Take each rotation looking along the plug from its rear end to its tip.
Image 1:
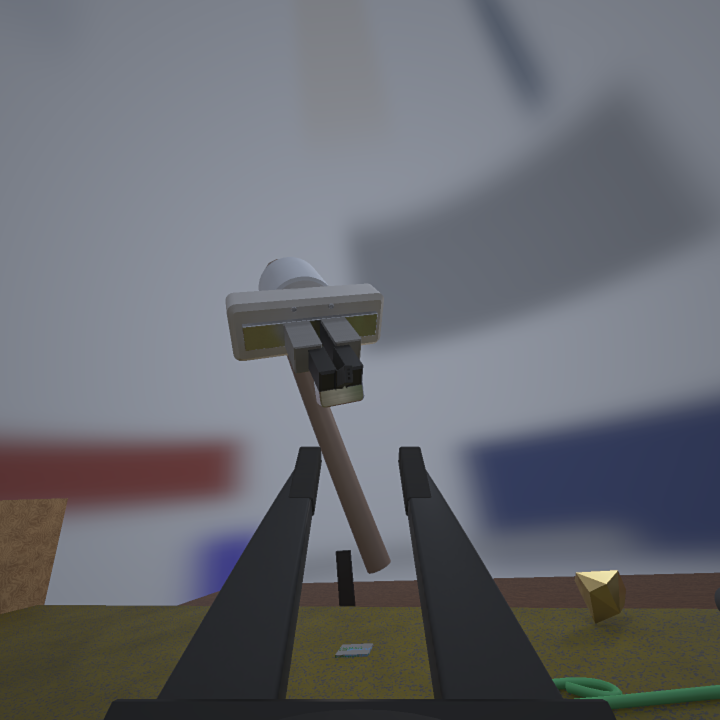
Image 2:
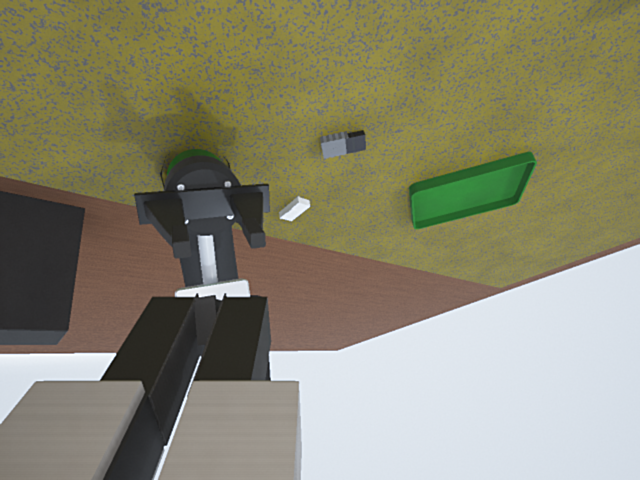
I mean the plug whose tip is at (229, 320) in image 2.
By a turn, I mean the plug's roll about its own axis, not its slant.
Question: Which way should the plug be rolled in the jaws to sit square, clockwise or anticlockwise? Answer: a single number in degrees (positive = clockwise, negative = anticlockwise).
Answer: 9.3
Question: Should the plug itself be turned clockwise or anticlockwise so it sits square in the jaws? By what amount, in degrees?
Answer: clockwise, 9.3°
